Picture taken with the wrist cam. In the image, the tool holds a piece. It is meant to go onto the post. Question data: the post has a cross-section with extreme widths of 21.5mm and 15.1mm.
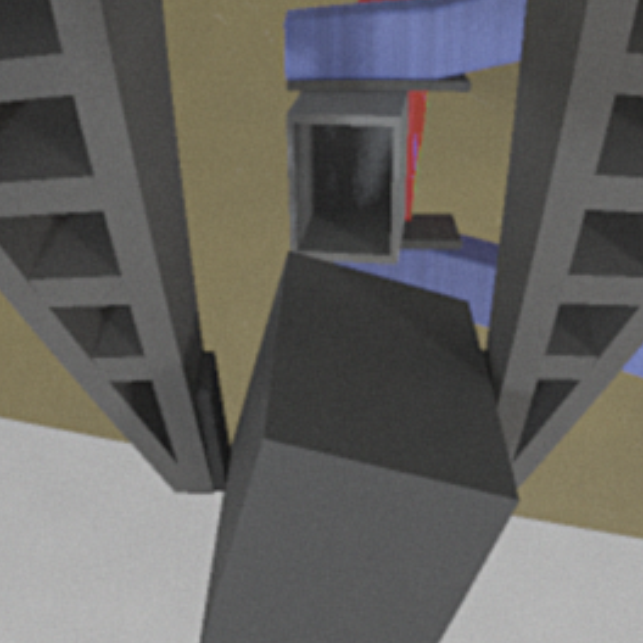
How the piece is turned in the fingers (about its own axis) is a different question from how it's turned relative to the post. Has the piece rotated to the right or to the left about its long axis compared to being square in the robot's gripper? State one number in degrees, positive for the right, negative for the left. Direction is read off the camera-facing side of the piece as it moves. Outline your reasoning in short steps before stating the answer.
Across its leading end, its midline runs from (257, 354) to (426, 398)
Square in the fingers, that would run from (254, 376) to (431, 376)
So it's rolled about 17° to the right
So: 17

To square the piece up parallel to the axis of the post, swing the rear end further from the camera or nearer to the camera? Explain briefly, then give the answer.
Leading end at (343, 376)
30 mm back along its center line: (343, 566)
If it were straight, that would be at (299, 570)
The difference has a component of 12.4 px nearer to the camera
At about 8.2 px/mm, that's 12.4 / 8.2 = 1.5 mm
Its rear end leans asin(1.5 / 30) = 3° that way, so its leading end points further from the camera
So: further

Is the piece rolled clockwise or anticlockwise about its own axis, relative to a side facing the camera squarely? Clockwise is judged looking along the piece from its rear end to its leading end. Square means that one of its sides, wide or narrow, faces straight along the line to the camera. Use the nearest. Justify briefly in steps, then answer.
Across its leading end, its midline runs from (257, 354) to (426, 398)
Square to the camera, that would run from (254, 376) to (431, 376)
So it's rolled about 17° clockwise
So: clockwise

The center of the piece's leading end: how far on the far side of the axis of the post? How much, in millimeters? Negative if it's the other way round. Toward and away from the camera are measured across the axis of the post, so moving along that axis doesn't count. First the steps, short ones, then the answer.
Leading end at (343, 376), post at (343, 190)
Gap along the axis ≈ 30.3 mm
Pushed straight on, it lands at (369, 259)
Its miss has a component of 58.7 px further from the camera
Scale that way ≈ 6.58 px/mm
Offset = 58.7 / 6.58 = 8.9 mm
So: 8.9

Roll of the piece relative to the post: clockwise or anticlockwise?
clockwise

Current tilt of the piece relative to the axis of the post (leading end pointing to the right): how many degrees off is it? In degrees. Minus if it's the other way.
-7

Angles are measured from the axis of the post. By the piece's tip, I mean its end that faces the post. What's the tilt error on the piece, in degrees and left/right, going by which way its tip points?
7° left
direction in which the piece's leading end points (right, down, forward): [-0.01, -0.59, 0.81]
